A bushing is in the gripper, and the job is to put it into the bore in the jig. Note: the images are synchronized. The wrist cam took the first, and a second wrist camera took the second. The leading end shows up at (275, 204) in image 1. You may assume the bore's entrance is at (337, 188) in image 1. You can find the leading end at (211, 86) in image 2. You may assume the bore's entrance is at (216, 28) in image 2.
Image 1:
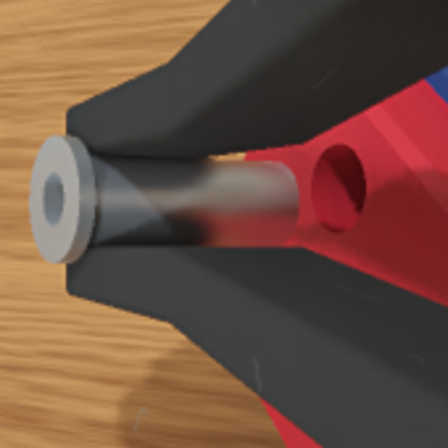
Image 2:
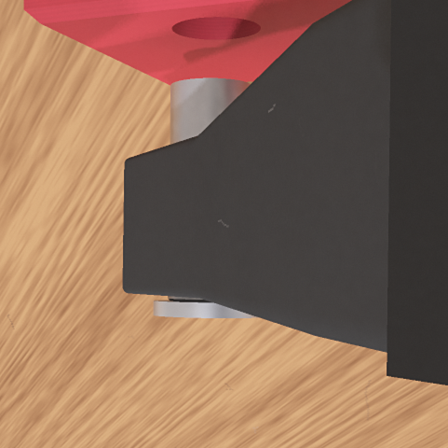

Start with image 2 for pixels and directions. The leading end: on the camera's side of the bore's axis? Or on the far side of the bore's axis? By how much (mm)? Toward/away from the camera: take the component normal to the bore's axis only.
far side, 5 mm
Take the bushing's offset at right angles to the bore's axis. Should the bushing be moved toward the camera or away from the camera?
toward the camera
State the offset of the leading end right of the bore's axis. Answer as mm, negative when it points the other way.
-1
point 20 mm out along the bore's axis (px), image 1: (208, 183)
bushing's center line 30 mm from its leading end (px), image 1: (66, 199)
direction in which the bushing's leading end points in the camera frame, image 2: [0.01, -1.00, 0.01]
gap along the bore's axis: 7 mm
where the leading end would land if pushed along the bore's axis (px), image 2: (211, 39)
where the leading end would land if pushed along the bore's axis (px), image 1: (314, 205)
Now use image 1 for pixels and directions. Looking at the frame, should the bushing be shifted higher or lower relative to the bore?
Higher
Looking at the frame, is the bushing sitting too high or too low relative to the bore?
Too low
